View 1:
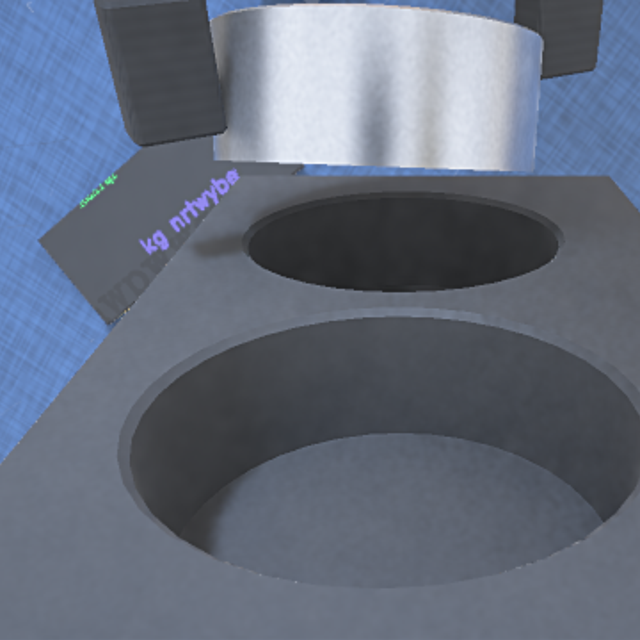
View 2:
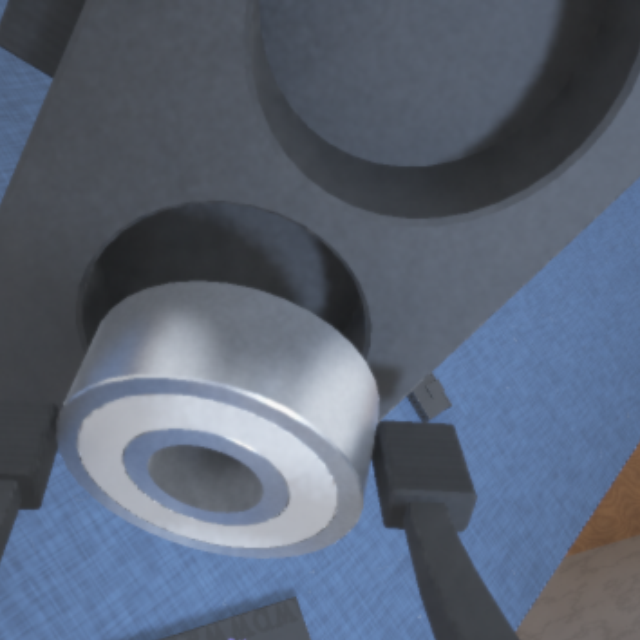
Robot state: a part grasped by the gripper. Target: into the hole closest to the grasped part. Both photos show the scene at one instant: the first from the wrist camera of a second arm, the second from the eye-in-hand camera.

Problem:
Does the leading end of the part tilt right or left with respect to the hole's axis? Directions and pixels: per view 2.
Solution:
Right

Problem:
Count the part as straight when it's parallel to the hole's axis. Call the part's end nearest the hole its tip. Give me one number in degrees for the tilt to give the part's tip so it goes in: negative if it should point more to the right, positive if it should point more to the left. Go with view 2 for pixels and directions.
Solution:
+6.9°

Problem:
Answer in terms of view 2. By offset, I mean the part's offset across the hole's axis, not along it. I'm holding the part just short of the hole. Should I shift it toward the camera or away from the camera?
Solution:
I should shift it toward the camera.

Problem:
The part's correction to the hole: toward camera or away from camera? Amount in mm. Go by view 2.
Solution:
Toward camera, 2.8 mm.

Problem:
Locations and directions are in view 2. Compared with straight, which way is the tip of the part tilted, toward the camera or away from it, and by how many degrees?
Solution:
Toward the camera, 10.9°
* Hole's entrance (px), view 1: (403, 233)
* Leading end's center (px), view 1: (376, 166)
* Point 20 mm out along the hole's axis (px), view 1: (401, 81)
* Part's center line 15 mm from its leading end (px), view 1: (377, 46)
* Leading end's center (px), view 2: (232, 391)
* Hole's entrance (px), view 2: (221, 336)
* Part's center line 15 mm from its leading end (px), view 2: (207, 473)
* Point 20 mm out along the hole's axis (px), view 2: (206, 425)
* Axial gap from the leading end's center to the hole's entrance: 9.0 mm
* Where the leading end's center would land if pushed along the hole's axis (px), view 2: (237, 353)
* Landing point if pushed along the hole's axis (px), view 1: (378, 230)

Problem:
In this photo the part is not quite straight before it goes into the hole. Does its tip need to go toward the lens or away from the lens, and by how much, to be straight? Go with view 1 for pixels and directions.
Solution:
Away from the lens, 12.7°

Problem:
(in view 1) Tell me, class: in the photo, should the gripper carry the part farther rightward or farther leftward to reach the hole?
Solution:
It should carry it farther rightward.

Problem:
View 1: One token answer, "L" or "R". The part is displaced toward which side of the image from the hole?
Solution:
L
